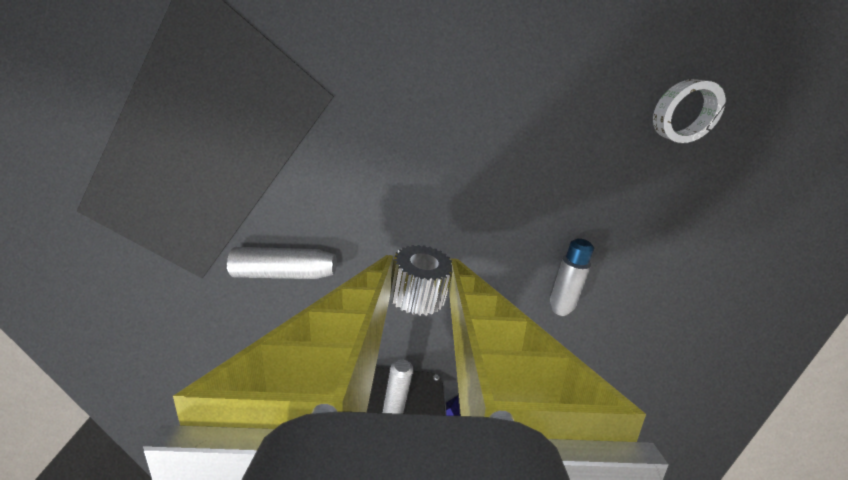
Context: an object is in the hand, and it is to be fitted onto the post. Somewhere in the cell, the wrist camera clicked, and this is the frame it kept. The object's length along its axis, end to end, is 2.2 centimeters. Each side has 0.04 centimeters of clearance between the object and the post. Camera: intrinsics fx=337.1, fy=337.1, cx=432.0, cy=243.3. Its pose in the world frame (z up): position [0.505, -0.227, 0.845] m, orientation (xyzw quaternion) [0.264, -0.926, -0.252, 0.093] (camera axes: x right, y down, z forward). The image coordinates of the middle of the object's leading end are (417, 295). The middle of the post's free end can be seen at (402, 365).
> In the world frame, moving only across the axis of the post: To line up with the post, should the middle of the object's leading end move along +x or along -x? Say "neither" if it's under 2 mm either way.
neither
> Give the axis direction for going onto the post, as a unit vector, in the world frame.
[-0.37, 0.93, 0.00]
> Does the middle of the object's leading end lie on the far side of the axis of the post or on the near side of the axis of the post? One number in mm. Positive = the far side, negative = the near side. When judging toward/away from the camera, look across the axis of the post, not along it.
5.7
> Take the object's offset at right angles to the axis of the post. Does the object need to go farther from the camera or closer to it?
Closer to the camera, by 5.7 mm.
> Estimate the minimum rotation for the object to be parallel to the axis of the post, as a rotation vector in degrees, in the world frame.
[0, 0, 1]
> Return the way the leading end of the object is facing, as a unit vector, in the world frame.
[-0.36, 0.93, -0.01]
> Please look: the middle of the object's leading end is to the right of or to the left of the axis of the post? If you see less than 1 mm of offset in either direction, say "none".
none
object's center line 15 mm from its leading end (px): (422, 272)
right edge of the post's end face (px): (410, 367)
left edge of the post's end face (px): (394, 364)
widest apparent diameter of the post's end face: 16 px
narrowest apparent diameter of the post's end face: 13 px
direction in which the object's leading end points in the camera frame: [-0.19, 0.84, 0.51]
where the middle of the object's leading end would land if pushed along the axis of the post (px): (404, 358)
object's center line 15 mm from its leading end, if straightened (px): (421, 272)
